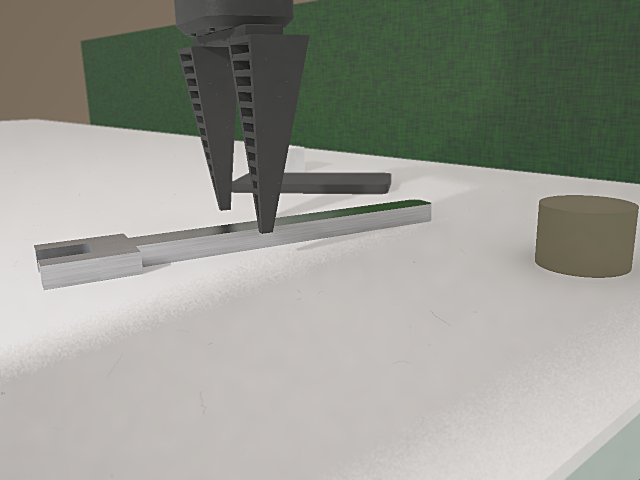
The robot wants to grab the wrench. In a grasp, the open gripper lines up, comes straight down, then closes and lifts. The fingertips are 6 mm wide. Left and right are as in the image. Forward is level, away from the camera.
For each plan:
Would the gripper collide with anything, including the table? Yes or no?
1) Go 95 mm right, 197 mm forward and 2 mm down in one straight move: No
